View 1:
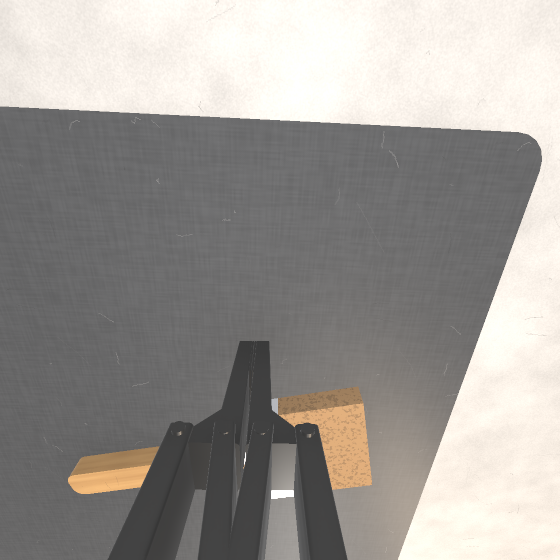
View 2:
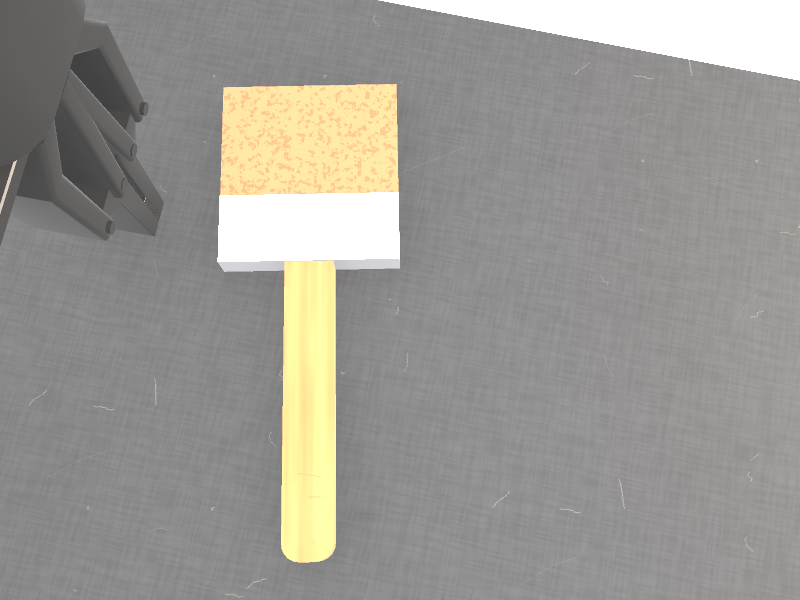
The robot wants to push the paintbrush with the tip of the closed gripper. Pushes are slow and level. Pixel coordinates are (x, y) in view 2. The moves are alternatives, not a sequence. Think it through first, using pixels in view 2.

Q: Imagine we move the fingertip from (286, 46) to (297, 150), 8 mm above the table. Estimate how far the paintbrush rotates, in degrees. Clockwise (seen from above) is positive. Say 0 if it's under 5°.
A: Center of mass: (310, 250)
Looking along the push, its line passes 1 mm right of the center of mass.
That leaves almost no lever to turn it.
Answer: 0

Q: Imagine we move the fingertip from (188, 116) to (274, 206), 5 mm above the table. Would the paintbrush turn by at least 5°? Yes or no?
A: Center of mass: (310, 250)
Looking along the push, its line passes 2 mm left of the center of mass.
The fingertip meets that side 48° from head-on, so it slides along it, and the force ends up left of the center of mass.
That turns it clockwise.
Answer: Yes

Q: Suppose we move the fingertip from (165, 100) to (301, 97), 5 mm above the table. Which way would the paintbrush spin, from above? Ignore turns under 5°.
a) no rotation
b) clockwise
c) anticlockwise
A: Center of mass: (310, 250)
Looking along the push, its line passes 64 mm left of the center of mass.
Pushing on the left turns it clockwise.
Answer: b

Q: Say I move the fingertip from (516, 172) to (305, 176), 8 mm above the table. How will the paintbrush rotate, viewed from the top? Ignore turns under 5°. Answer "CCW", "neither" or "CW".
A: Center of mass: (310, 250)
Looking along the push, its line passes 29 mm right of the center of mass.
Pushing on the right turns it counterclockwise.
Answer: CCW

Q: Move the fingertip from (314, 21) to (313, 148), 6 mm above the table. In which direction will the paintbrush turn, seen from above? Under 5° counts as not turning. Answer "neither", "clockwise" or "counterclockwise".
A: Center of mass: (310, 250)
Looking along the push, its line passes 1 mm left of the center of mass.
That leaves almost no lever to turn it.
Answer: neither
